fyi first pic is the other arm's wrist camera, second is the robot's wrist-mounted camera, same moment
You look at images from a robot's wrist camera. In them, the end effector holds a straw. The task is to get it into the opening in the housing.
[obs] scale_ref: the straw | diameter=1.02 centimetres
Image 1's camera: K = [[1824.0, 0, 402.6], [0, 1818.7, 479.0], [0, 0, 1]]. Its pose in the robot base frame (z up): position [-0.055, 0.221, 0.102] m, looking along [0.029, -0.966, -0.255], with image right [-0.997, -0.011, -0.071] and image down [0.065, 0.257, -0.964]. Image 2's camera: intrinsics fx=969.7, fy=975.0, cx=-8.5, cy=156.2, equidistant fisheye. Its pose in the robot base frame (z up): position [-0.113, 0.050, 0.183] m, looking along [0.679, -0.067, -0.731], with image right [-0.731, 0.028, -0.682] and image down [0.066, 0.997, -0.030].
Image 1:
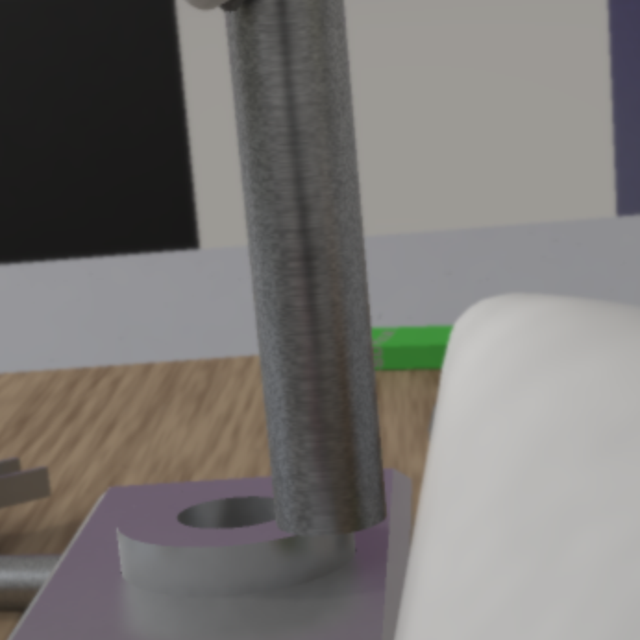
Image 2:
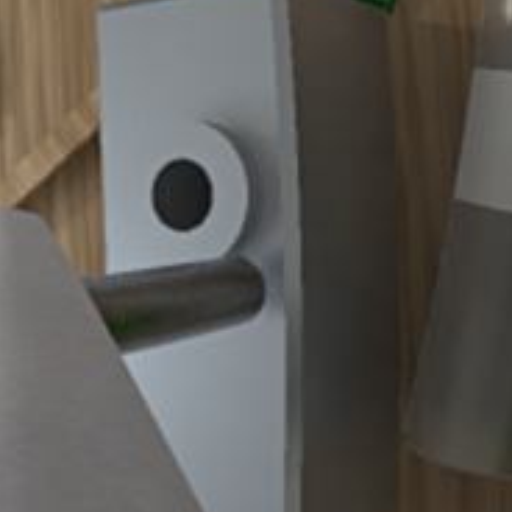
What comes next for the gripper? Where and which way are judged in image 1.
Shift the straw 9.2 mm left and 15.4 mm farther from the camera. Then slide it straight in.
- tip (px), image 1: (331, 518)
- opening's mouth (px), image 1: (234, 512)
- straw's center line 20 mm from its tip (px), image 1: (311, 303)
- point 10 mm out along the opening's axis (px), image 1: (224, 414)
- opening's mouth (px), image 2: (181, 195)
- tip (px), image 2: (235, 290)
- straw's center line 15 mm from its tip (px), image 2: (181, 301)
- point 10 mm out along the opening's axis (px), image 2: (146, 195)
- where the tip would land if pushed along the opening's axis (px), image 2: (244, 288)
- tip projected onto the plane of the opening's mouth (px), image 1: (334, 547)
